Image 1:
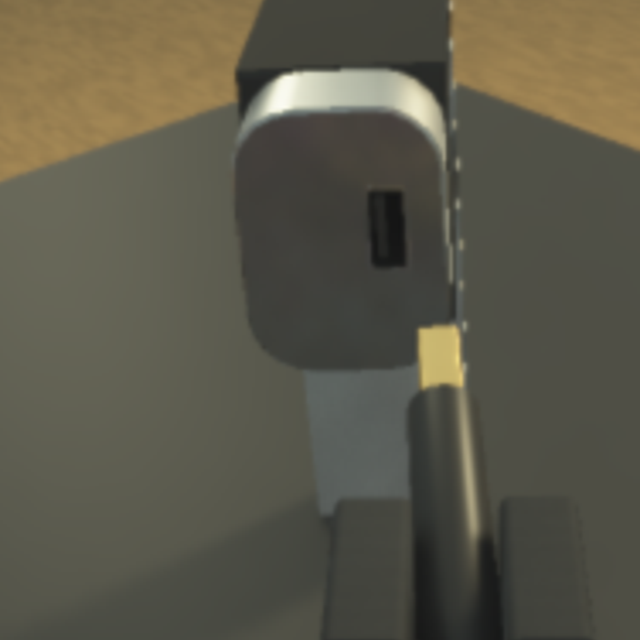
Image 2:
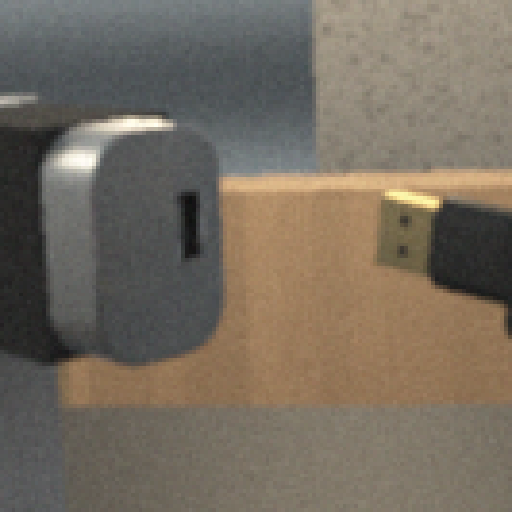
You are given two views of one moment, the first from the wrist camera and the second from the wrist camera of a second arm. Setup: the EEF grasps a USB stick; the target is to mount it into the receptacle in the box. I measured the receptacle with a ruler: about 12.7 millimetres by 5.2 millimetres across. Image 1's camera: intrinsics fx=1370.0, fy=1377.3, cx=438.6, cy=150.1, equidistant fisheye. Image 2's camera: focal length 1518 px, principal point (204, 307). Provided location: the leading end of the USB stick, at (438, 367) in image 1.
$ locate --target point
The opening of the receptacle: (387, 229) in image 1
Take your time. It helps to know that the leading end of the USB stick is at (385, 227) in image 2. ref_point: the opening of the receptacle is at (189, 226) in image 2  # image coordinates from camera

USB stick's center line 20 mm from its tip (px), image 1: (447, 484)
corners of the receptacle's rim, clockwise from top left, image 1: (366, 190), (402, 189), (407, 267), (372, 268)
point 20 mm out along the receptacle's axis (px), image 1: (381, 298)
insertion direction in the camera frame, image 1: [0.00, -0.40, 0.92]
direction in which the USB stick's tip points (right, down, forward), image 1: [-0.05, -0.49, 0.87]
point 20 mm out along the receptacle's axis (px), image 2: (263, 237)
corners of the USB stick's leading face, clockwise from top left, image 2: (380, 194), (397, 191), (391, 260), (374, 263)
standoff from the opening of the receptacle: 41.9 mm
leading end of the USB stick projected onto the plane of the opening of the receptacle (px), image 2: (219, 204)
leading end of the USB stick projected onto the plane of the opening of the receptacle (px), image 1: (439, 209)
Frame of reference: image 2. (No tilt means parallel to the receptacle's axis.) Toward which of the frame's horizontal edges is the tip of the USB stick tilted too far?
Toward the top edge
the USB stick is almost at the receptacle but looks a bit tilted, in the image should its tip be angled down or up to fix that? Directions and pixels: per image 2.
its tip should be angled down.
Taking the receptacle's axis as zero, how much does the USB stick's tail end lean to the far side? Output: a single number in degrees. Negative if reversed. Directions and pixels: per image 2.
+4
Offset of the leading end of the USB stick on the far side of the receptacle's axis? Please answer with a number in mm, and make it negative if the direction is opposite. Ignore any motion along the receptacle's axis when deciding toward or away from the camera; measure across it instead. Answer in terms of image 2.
+6.7
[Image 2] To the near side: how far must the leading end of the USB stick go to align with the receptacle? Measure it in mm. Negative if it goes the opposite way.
+6.7
